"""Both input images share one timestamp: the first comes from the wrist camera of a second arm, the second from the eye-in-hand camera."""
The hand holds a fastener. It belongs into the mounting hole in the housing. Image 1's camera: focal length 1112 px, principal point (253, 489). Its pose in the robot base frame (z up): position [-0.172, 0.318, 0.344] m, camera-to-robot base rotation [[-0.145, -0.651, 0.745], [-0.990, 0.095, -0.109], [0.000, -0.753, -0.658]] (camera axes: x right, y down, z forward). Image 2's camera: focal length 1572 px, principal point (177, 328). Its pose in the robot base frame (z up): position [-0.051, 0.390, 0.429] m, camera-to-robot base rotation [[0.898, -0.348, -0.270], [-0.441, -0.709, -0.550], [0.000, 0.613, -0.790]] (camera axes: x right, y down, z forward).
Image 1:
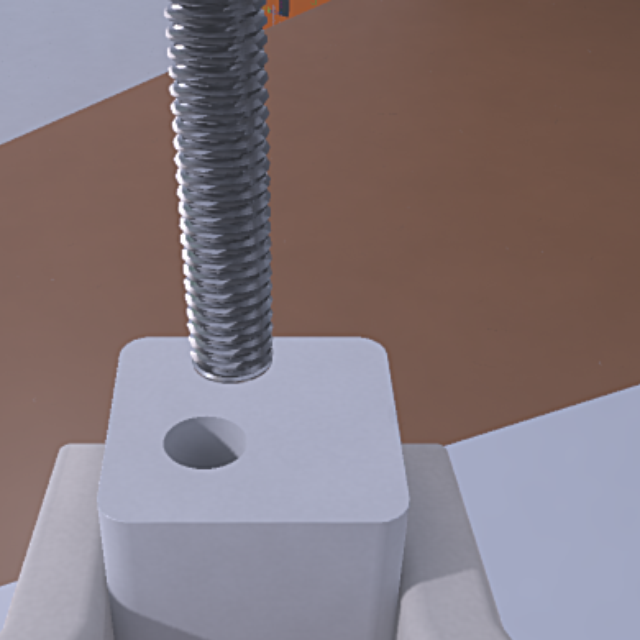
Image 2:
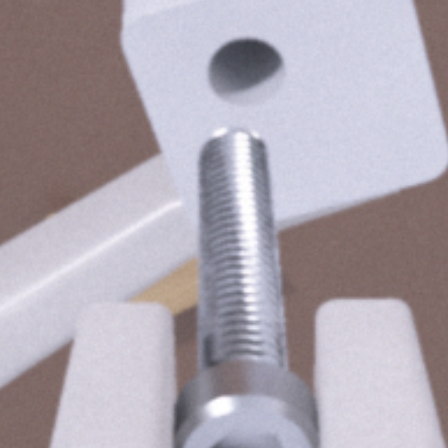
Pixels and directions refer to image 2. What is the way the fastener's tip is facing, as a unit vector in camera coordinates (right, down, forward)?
[0.01, -0.59, 0.81]
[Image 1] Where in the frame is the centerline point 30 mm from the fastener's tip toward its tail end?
(217, 41)
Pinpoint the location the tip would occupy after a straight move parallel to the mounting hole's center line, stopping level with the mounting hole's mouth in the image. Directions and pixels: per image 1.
(233, 458)
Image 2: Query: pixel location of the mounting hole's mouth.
(246, 72)
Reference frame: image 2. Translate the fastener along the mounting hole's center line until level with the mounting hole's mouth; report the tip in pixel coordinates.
(231, 101)
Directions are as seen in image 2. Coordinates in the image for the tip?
(233, 156)
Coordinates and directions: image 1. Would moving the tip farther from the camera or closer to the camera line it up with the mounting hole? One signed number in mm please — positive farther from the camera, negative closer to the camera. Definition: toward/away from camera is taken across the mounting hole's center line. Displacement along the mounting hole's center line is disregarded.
2.8
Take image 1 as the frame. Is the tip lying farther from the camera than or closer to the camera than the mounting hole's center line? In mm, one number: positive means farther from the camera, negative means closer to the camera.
-2.8
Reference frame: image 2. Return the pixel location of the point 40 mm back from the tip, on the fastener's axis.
(243, 387)
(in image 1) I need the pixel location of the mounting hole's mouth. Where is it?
(205, 442)
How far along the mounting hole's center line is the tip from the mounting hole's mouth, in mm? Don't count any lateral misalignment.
12.0 mm
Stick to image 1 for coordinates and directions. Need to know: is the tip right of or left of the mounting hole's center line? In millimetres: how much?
Right, 2.9 mm
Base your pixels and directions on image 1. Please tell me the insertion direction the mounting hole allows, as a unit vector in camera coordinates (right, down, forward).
[0.00, 0.75, 0.66]
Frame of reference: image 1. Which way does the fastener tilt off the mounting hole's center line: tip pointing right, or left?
Right
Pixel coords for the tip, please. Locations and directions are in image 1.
(232, 362)
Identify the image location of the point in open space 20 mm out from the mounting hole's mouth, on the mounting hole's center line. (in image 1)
(199, 273)
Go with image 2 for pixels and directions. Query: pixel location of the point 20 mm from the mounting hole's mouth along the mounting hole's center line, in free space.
(252, 167)
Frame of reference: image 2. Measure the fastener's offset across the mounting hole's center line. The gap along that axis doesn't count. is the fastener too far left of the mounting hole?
yes
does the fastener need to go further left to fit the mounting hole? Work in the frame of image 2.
no
